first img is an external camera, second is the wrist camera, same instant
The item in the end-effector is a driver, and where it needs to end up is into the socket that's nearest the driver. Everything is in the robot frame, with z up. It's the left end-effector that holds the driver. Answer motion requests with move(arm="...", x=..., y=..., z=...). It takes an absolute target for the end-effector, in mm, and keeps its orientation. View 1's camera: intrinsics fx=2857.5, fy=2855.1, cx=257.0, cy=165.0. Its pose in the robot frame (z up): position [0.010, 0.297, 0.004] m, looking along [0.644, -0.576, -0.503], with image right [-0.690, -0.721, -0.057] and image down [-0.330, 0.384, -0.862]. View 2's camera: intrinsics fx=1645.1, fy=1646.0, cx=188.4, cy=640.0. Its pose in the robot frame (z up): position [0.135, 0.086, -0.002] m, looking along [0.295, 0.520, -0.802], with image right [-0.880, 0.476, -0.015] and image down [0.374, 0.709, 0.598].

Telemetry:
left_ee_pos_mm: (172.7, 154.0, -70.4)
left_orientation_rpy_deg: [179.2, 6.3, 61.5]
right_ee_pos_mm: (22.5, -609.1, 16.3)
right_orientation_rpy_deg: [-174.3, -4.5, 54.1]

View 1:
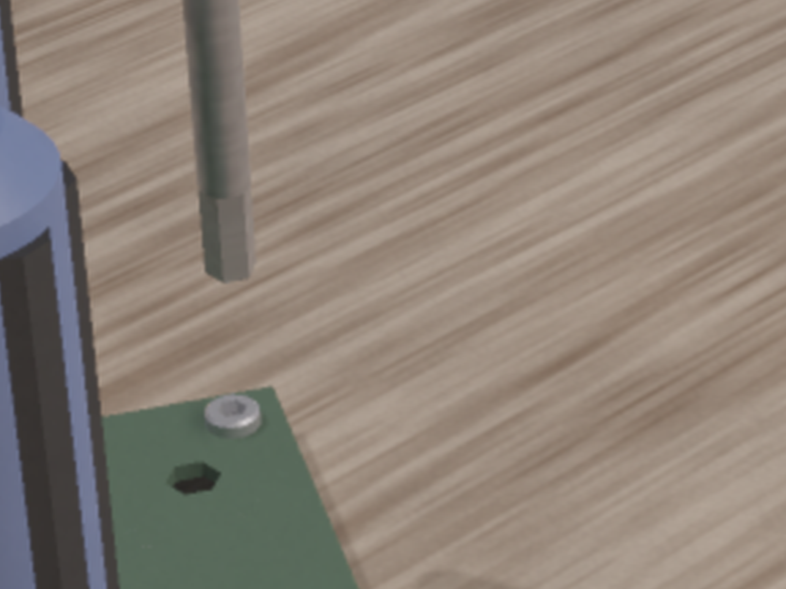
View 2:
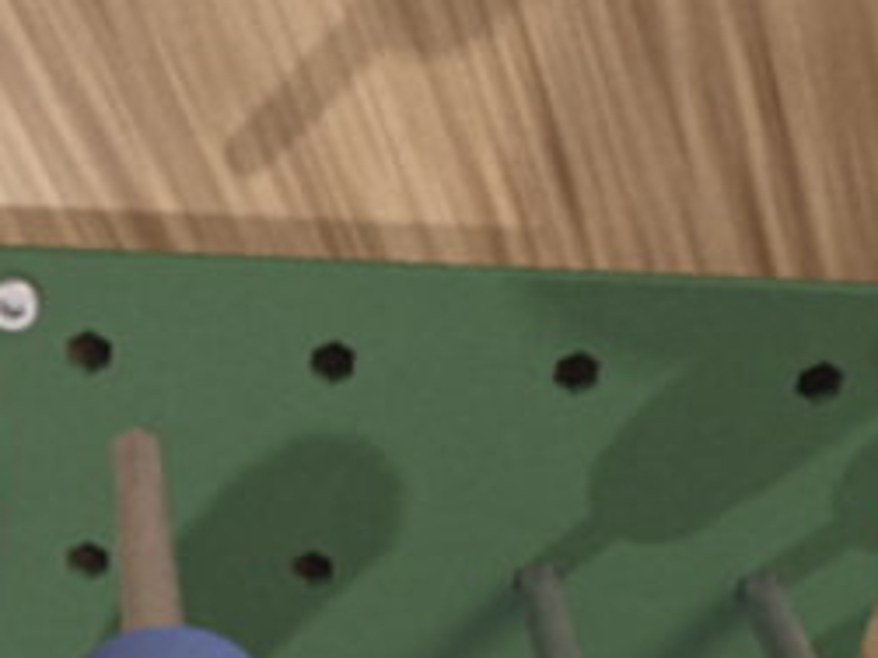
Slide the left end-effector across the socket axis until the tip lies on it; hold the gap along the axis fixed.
move(arm="left", x=180.0, y=154.5, z=-70.4)
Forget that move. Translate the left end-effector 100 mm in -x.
move(arm="left", x=72.7, y=154.0, z=-70.4)
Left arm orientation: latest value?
[179.2, 6.3, 61.5]
